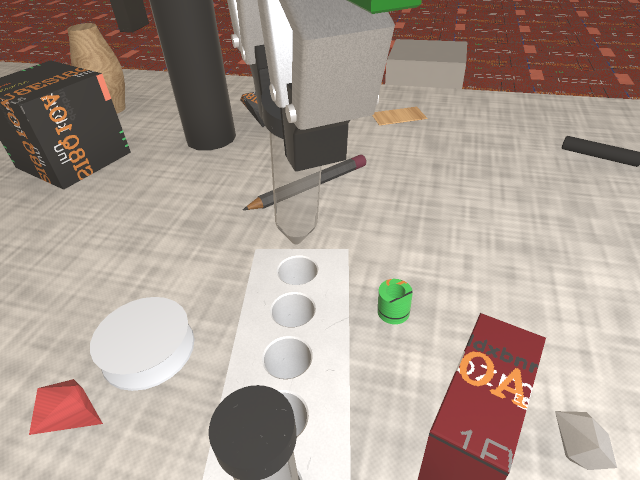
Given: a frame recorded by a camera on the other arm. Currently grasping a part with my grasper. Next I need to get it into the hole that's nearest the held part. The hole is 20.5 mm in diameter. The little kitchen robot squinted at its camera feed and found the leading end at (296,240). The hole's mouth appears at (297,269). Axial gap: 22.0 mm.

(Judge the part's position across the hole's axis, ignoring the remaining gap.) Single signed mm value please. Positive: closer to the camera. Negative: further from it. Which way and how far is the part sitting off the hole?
2.1
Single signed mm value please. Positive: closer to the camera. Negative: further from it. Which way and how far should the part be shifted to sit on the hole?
-2.1
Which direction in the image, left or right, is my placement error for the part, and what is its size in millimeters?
Right, 0.9 mm
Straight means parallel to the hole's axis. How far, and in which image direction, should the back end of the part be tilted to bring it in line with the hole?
3° to the left
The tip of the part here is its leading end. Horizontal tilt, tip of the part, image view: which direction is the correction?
Right
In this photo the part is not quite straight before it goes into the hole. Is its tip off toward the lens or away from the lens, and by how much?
Away from the lens, 16°
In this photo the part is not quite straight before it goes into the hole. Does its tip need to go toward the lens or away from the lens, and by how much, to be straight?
Toward the lens, 16°
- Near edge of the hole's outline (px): (298,283)
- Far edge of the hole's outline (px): (296,256)
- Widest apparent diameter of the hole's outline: 39 px
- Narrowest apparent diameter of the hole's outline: 27 px
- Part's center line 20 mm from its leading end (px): (296,215)
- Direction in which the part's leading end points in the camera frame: [-0.05, 0.55, 0.83]
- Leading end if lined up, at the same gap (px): (294,237)
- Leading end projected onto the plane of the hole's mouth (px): (299,272)
